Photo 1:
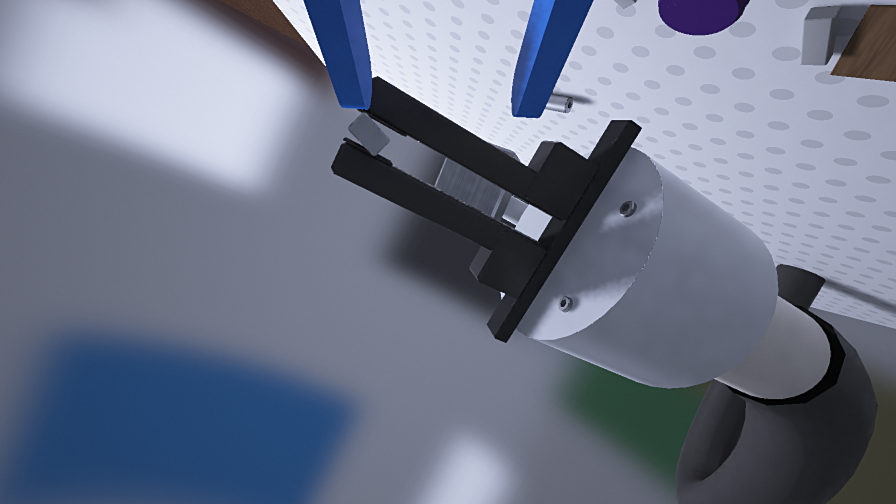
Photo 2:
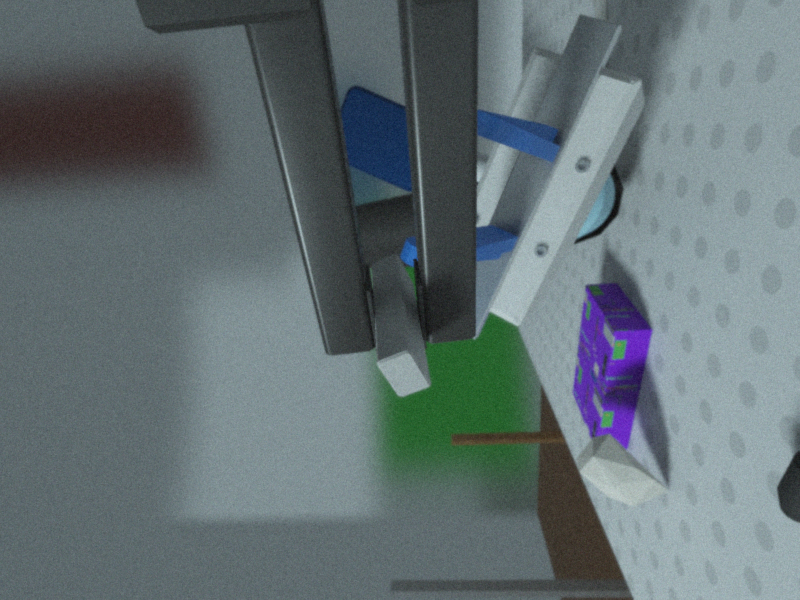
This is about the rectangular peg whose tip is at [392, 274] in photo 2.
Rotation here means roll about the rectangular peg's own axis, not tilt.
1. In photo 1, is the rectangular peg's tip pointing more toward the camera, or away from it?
Toward
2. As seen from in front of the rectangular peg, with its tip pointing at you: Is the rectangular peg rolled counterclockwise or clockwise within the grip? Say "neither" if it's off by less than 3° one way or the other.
Clockwise
